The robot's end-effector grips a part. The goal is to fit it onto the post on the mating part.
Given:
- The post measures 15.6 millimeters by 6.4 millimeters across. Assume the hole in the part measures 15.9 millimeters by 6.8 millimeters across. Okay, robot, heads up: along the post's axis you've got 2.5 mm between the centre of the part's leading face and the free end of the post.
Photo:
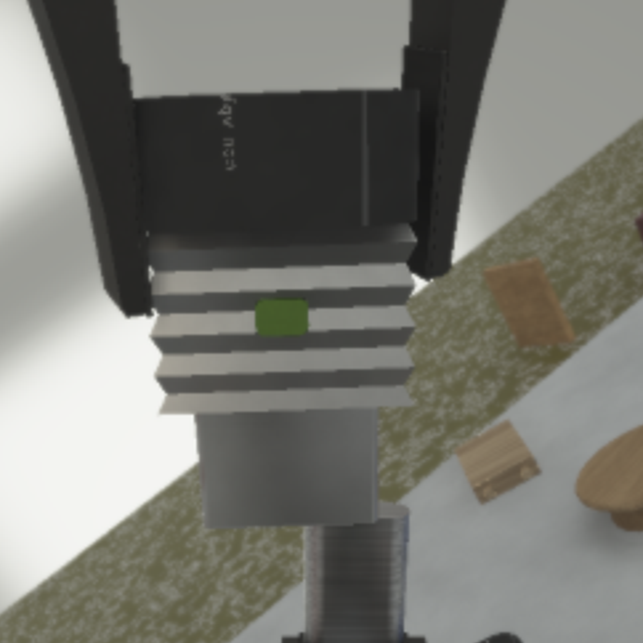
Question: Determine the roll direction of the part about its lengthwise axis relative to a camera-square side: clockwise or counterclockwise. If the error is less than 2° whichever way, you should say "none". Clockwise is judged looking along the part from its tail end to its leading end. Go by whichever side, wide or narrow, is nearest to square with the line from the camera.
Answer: none
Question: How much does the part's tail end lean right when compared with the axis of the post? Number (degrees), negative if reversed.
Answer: -2
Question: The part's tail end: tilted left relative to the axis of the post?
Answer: yes
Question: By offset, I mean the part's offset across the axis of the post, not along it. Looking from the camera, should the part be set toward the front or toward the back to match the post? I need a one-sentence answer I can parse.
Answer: It should be set toward the back.
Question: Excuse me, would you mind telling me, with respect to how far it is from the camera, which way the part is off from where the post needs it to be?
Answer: Too near the camera
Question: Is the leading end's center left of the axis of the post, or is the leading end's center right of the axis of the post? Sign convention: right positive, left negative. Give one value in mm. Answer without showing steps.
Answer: -10
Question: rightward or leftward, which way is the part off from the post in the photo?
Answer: leftward
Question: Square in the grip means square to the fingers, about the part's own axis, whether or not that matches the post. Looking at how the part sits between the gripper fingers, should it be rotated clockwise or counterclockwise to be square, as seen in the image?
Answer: Counterclockwise
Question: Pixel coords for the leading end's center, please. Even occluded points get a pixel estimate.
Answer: [290, 507]
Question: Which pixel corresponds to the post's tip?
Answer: [357, 509]
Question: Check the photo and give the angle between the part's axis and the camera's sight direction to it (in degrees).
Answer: 69°
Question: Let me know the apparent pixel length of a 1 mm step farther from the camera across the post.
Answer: 2.4
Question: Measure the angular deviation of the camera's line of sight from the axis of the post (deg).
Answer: 69°
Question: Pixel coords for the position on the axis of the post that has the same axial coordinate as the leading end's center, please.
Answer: [357, 493]
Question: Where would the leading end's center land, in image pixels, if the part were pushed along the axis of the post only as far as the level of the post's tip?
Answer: [290, 524]
